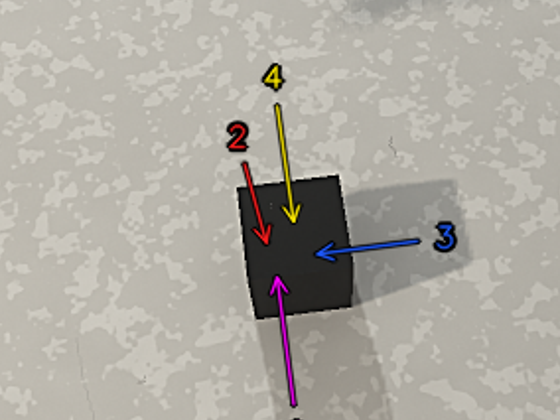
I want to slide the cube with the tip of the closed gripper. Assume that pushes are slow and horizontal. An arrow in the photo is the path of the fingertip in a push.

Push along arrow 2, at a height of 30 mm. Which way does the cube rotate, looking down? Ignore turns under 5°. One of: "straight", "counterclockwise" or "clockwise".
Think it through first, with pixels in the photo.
The push goes from (244, 163) to (266, 242).
In the photo, it goes mostly down.
The center of mass is at (296, 249). Projected to the push's height, it's at (295, 238).
The push's line passes left of the center of mass.
Pushing down, left of the center of mass, turns it counterclockwise.
Answer: counterclockwise
